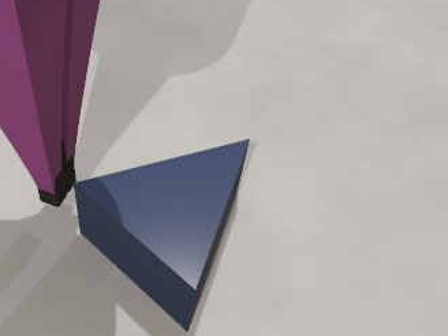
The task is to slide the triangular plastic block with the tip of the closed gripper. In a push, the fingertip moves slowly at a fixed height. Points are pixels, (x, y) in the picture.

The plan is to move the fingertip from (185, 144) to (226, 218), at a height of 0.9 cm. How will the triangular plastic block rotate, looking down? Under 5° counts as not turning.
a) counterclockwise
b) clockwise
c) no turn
b
